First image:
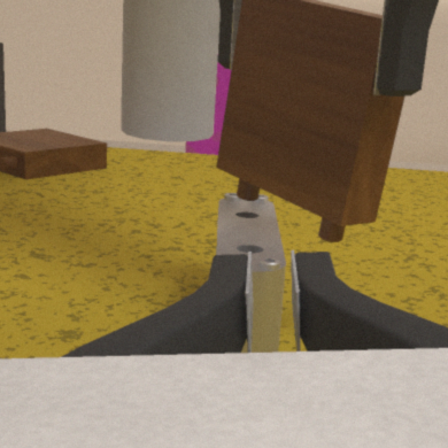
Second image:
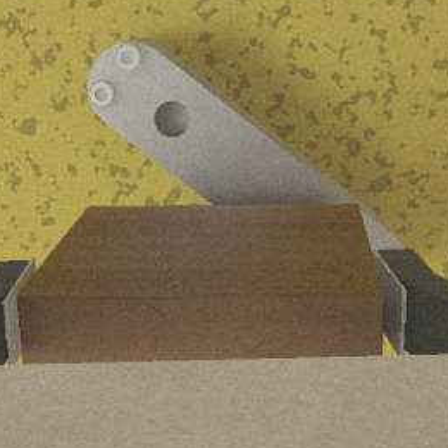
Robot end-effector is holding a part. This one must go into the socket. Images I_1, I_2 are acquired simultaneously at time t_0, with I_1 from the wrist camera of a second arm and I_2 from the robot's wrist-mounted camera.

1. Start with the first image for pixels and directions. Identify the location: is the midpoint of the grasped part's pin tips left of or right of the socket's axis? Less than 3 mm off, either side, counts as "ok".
right
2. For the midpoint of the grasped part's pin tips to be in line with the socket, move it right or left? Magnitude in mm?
left, 12.3 mm
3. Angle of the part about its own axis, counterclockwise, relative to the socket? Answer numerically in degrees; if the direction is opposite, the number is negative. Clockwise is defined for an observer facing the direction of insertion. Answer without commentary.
39
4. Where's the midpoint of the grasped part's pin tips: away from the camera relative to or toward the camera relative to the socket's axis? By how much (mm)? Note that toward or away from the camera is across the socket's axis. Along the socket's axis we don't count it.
away, 5.2 mm
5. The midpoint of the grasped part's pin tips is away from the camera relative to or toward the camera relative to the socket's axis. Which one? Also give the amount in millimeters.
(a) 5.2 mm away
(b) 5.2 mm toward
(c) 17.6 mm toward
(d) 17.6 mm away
a
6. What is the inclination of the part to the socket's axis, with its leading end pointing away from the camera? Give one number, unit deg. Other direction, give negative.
2
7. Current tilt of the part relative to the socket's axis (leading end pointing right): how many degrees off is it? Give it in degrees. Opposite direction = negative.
-6
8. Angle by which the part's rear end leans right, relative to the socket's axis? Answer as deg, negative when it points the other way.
6
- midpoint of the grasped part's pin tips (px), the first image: (286, 217)
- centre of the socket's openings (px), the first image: (248, 230)
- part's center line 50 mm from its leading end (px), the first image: (315, 67)
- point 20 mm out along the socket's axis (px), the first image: (252, 171)
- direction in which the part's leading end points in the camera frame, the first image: [-0.16, 0.91, 0.37]
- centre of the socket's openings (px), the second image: (241, 172)
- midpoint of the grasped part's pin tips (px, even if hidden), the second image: (223, 228)
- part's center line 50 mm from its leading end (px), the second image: (205, 301)
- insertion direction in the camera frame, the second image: [0.04, -0.30, 0.95]
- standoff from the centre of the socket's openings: 4.2 mm
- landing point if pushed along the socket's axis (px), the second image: (223, 224)
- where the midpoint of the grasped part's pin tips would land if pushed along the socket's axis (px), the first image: (285, 229)
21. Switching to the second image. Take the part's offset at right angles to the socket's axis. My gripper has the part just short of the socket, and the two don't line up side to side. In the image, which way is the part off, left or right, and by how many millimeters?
Left, 4.1 mm
